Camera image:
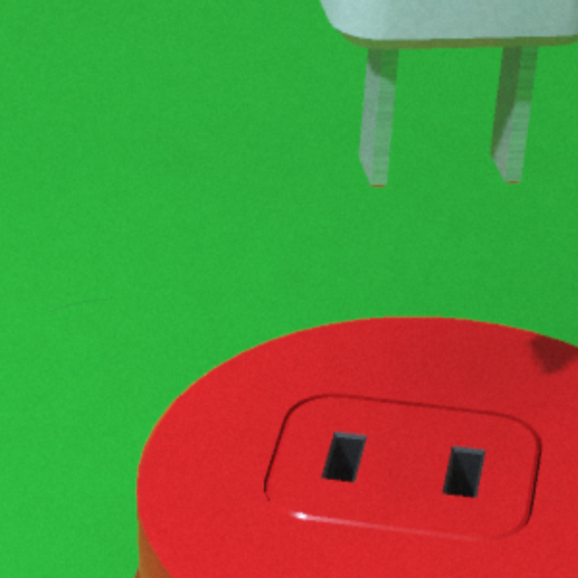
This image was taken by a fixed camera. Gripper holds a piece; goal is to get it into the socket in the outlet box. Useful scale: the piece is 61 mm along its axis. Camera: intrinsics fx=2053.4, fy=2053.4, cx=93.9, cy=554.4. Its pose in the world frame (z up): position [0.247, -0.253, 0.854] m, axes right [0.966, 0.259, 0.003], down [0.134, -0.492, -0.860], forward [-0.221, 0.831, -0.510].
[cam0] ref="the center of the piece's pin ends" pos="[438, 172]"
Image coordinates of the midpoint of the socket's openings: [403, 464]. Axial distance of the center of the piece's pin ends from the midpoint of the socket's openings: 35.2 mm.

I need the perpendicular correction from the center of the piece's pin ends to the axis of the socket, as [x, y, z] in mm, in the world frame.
[-1.3, 0.0, 0.0]

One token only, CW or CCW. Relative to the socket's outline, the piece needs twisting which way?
CW

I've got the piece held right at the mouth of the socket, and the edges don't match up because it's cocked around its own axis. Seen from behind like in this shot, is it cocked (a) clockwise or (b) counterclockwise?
b
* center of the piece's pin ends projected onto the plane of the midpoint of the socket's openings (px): [416, 465]

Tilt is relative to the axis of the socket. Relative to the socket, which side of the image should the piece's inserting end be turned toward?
Right

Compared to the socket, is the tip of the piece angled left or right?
Left.
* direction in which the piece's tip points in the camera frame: [0.00, 0.82, 0.58]

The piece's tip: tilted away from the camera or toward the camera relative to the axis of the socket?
toward

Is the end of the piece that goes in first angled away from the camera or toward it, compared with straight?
toward

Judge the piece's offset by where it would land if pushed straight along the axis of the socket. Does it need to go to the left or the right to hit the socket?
left

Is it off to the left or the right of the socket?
right
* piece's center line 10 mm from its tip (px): [449, 72]

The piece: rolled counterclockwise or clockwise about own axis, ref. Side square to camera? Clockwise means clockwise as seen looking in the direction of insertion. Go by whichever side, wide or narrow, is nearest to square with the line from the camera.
counterclockwise

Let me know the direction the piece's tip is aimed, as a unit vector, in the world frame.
[-0.02, 0.08, -1.00]
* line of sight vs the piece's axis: 66 deg

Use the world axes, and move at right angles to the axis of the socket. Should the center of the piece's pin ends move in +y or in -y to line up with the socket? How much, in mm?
0 mm
